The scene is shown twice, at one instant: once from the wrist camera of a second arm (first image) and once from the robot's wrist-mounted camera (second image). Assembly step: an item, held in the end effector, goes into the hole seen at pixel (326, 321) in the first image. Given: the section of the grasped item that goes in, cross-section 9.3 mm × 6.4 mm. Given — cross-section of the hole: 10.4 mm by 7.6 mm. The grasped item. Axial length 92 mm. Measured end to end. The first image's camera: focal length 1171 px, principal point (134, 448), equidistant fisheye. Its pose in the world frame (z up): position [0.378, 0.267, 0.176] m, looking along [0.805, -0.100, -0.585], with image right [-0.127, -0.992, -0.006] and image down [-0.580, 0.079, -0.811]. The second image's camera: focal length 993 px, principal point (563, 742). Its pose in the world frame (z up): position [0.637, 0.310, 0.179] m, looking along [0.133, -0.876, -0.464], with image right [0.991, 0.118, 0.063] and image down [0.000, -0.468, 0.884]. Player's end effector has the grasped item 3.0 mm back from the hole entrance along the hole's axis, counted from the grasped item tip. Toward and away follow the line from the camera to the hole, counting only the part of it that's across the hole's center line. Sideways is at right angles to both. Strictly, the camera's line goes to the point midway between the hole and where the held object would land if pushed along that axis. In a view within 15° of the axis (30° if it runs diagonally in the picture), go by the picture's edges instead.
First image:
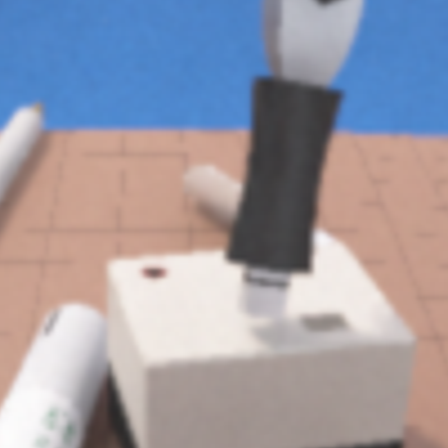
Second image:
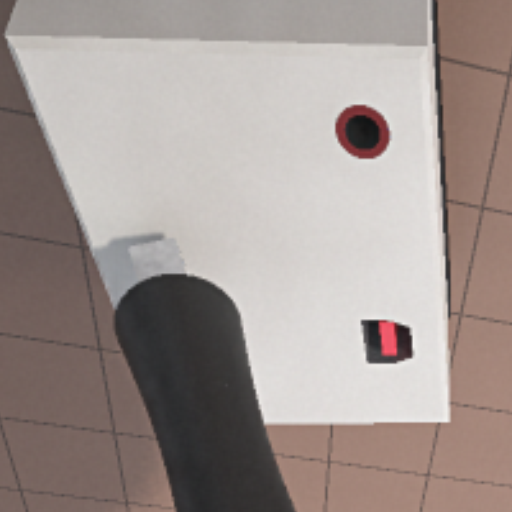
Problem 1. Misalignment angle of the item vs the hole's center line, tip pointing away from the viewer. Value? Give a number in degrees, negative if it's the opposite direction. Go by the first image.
-20

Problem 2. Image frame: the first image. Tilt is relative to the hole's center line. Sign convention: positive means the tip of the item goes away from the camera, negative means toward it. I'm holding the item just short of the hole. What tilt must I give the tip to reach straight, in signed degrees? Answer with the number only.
20

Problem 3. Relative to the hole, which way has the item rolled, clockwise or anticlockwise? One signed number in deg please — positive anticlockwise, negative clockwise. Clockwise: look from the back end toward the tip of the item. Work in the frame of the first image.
0

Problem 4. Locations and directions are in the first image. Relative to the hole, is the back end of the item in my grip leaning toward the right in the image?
Yes

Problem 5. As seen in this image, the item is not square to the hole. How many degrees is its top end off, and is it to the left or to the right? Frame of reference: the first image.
6 degrees, to the right

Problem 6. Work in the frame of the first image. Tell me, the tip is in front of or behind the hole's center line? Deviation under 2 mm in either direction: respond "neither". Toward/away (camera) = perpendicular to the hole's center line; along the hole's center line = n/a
in front

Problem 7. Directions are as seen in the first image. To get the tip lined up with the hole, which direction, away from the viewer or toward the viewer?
away

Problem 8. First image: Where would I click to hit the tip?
(259, 315)

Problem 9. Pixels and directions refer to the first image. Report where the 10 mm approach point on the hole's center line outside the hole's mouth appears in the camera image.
(329, 282)

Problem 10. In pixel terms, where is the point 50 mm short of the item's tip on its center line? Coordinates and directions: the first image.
(297, 92)

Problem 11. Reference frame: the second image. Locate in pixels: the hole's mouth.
(192, 342)

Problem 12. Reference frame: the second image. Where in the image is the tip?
(160, 265)

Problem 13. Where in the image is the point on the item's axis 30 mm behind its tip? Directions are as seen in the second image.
(214, 442)

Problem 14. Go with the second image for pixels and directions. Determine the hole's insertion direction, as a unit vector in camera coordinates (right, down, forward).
[-0.06, -0.88, 0.46]

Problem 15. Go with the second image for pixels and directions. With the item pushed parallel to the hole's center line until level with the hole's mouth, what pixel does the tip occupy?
(163, 251)

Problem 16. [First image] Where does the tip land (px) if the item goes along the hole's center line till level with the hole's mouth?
(259, 327)
